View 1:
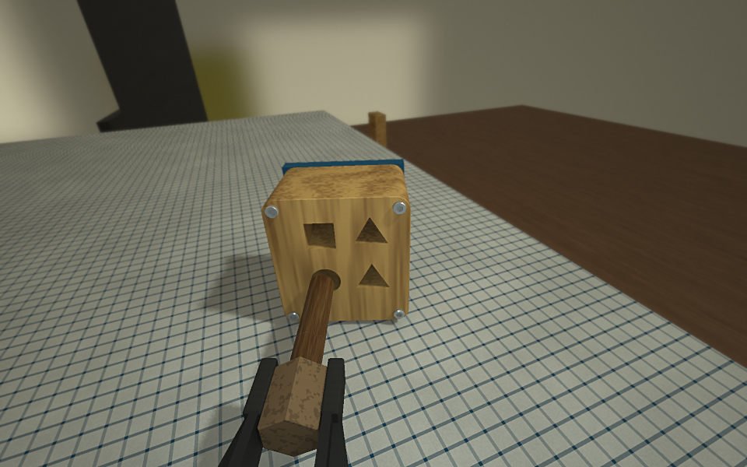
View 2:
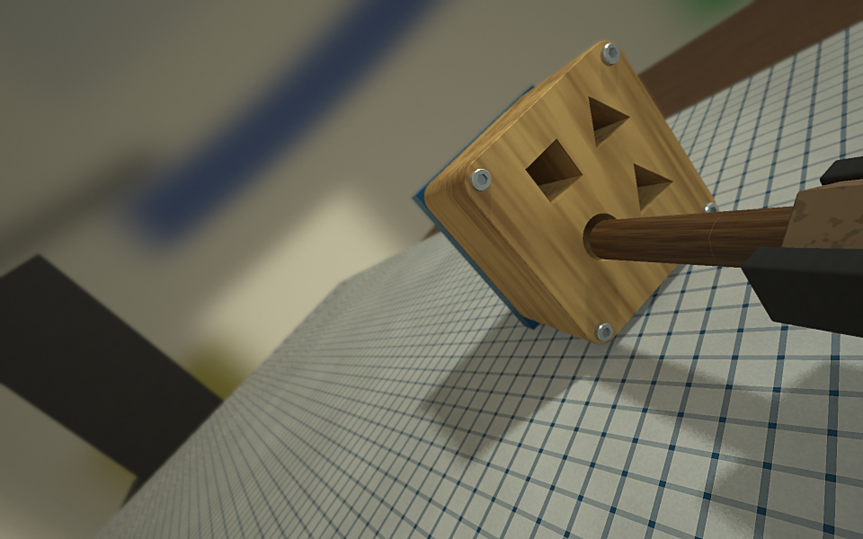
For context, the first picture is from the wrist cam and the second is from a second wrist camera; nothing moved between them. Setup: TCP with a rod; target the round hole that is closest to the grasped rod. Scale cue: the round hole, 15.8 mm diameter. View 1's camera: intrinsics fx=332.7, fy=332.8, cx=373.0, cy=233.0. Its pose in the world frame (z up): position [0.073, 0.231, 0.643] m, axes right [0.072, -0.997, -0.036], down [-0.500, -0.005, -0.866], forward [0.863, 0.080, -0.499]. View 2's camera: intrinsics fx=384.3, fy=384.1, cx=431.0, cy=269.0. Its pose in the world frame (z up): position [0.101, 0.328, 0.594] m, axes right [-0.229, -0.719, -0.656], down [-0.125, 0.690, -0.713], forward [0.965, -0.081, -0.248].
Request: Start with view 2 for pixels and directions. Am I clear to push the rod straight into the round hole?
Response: No. Move the rod 1.4 mm farther from the camera. Then push it straight in.
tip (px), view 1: (322, 284)
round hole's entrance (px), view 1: (326, 281)
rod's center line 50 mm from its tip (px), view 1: (305, 364)
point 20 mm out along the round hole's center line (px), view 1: (320, 307)
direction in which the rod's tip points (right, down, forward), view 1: [0.00, -0.50, 0.87]
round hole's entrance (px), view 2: (603, 237)
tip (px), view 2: (606, 239)
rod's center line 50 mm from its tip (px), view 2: (789, 238)
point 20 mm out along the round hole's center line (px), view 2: (653, 237)
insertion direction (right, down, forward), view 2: [-0.28, -0.08, 0.96]
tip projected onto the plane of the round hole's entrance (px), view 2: (599, 239)
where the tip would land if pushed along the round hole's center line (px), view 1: (322, 280)

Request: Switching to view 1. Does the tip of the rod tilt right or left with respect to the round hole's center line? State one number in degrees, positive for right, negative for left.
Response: -0.4

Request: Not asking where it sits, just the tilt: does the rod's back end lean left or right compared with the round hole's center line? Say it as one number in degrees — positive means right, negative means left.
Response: 0.4
